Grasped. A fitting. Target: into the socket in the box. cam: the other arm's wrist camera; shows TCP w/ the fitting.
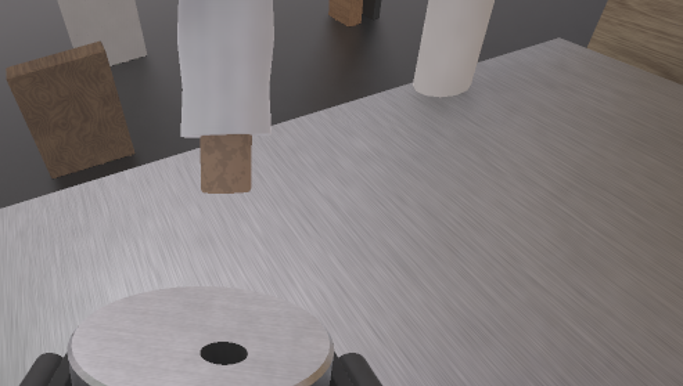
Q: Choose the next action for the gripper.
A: Tilt the fitting's back end 5 degrees to the near side, pivoting on its tip. Then slide it straight in.
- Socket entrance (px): [223, 352]
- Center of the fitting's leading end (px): [226, 191]
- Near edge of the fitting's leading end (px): [225, 193]
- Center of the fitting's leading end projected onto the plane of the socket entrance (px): [222, 353]
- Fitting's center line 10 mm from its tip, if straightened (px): [228, 89]
